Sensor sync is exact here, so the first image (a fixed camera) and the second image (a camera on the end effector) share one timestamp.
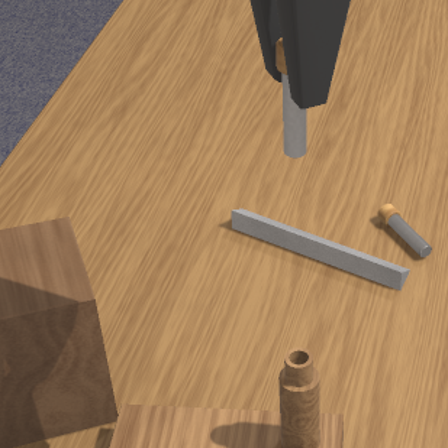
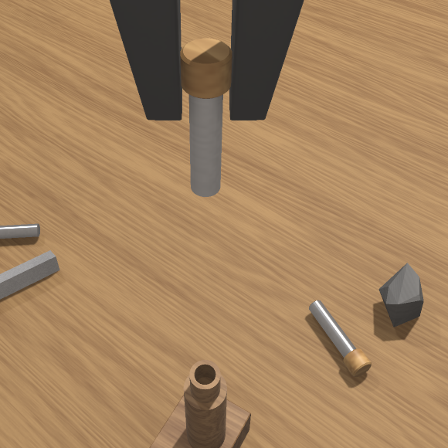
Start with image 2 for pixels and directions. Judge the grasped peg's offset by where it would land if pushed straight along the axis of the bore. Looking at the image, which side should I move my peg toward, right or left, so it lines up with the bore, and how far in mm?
Left, 0.9 mm
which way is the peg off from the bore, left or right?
right
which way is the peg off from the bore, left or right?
right
